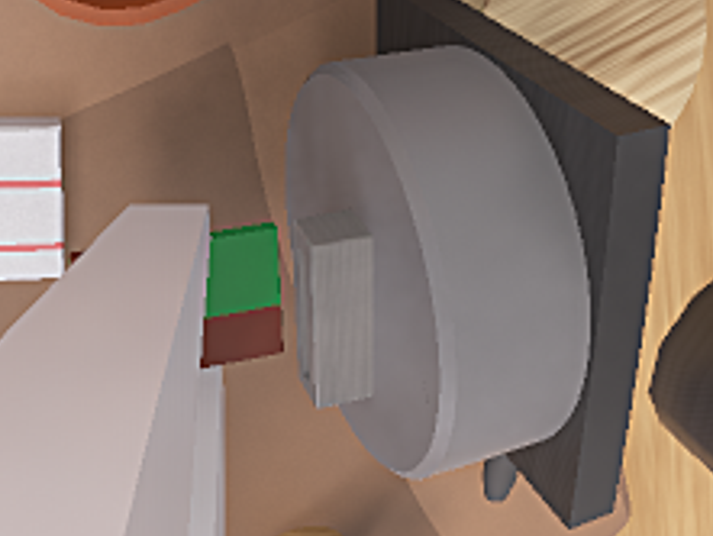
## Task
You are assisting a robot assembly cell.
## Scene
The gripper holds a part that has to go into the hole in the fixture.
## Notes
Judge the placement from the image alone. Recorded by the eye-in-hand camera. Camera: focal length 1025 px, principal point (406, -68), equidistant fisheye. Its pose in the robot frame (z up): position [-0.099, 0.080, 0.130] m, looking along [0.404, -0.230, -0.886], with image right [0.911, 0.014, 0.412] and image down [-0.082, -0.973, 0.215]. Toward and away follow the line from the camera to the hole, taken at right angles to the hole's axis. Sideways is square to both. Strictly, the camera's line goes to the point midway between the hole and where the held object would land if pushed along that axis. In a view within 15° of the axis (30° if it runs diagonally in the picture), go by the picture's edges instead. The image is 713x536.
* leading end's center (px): (279, 289)
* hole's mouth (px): (304, 317)
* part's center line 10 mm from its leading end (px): (218, 300)
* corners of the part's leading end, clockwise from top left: (274, 221), (278, 227), (284, 352), (280, 345)
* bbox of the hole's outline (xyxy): [298, 247, 309, 383]
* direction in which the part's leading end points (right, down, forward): [0.91, -0.08, 0.40]
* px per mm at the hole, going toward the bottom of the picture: 6.3
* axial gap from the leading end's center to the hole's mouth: 2.1 mm
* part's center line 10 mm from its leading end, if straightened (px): (218, 300)
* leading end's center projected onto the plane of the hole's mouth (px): (291, 286)
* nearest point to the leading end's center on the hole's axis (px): (291, 320)
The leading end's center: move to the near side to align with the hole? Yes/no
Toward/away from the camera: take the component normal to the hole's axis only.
yes
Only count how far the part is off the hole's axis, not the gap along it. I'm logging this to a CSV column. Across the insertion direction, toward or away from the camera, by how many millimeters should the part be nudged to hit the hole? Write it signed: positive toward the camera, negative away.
3.3
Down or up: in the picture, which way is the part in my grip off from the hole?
up
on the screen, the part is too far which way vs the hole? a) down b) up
b
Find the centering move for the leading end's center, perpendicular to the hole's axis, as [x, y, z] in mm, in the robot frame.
[0.0, -2.4, 5.8]
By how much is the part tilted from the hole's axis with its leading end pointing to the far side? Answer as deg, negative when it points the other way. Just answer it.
0
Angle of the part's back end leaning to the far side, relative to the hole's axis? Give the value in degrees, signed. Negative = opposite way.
0
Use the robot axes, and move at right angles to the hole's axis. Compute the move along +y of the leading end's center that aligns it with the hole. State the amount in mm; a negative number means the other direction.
-2.4
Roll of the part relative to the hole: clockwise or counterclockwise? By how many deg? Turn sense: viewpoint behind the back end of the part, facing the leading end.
0 deg
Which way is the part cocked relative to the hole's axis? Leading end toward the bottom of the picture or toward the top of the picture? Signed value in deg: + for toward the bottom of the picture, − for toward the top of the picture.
0
